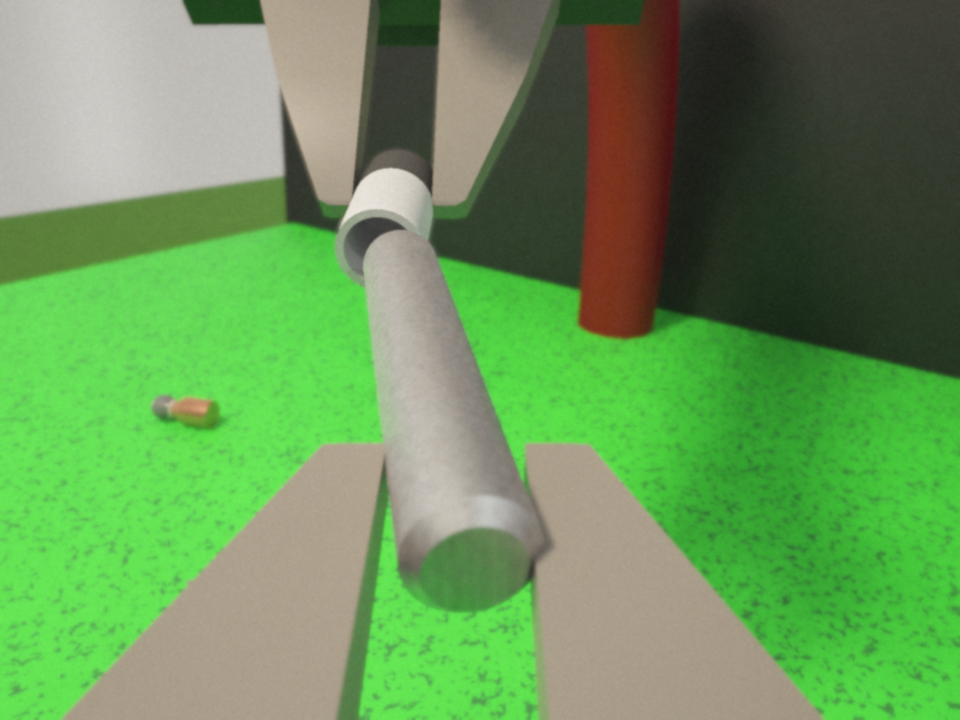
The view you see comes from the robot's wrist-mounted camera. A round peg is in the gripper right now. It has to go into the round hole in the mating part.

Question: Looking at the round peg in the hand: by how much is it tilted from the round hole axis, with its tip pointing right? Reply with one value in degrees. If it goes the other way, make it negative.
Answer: -9

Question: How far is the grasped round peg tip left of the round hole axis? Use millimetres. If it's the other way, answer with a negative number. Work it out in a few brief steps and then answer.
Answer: Tip at [399, 262], round hole at [380, 251]
Gap along the axis ≈ 4.0 mm
Pushed straight in, it lands at [402, 254]
Its miss has a component of 21.9 px right
Scale that way ≈ 4.92 px/mm
Offset = 21.9 / 4.92 = 4.5 mm
So: -4.5

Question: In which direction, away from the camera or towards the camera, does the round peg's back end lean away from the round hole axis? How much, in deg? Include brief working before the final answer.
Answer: Tip at [399, 262]
50 mm back along its center line: [428, 379]
If it were straight, that would be at [362, 414]
The difference has a component of 45.5 px towards the camera
At about 5.61 px/mm, that's 45.5 / 5.61 = 8.1 mm
Its back end leans asin(8.1 / 50) = 9° that way, so its tip points away from the camera
So: towards, 9 degrees
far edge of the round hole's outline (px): [371, 282]
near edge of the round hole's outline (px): [388, 218]
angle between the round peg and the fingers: 12 degrees
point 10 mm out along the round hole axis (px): [373, 273]
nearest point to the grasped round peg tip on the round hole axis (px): [377, 259]
